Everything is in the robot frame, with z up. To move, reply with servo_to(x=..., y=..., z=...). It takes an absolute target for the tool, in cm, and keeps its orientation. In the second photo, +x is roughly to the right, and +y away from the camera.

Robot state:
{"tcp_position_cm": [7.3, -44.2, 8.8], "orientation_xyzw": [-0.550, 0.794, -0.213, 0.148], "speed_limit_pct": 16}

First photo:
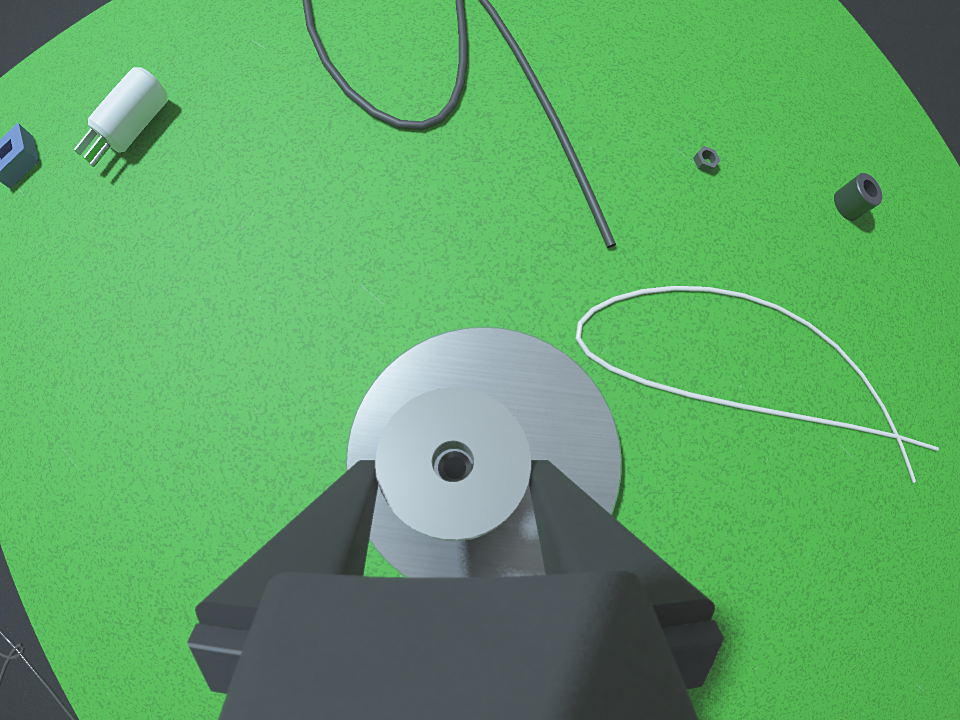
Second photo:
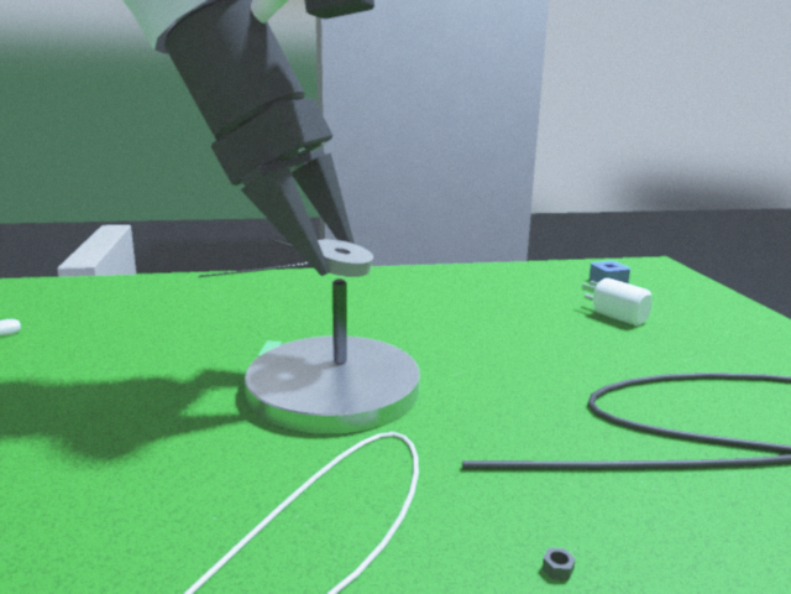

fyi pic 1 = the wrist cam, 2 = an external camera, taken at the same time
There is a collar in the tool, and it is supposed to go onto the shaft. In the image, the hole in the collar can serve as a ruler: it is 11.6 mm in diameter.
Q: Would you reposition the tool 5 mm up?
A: servo_to(x=7.3, y=-44.2, z=9.3)
